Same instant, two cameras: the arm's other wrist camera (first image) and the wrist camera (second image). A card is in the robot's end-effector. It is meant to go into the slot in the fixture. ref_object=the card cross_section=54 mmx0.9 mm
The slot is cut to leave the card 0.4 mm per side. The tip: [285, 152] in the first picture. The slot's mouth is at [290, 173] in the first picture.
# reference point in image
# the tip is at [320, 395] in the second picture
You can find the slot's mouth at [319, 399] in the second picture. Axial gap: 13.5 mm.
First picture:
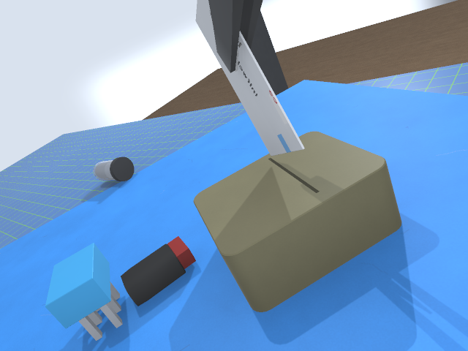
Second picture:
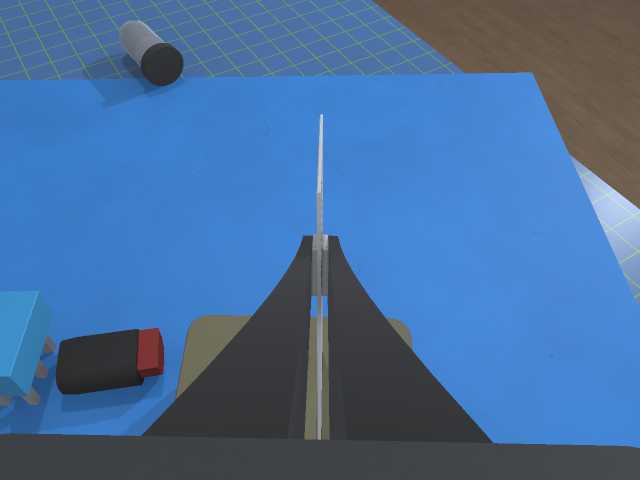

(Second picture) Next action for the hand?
Swing the card's rear end 21° nearer to the camera, pivoting on its tip. Move the card 4 mm further from the camera. Then slide it straight in.
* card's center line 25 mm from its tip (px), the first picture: [260, 108]
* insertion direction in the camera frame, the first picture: [0.40, 0.82, 0.41]
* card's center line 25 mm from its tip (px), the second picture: [320, 335]
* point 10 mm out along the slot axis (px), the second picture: [319, 387]
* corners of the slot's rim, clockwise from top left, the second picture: [318, 332], [322, 332], [320, 478], [315, 478]
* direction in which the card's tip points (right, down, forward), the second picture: [0.00, 0.87, 0.50]
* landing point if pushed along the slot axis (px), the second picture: [319, 411]
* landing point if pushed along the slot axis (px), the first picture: [294, 175]
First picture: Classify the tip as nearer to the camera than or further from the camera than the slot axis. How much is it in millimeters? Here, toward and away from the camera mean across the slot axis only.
4 mm nearer
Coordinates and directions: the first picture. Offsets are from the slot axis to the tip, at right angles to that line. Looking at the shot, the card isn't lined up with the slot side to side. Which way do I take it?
Left
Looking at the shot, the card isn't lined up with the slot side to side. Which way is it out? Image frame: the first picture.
Right
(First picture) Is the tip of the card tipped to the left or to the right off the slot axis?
right
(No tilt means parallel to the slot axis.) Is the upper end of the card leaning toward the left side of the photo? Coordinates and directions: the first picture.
Yes
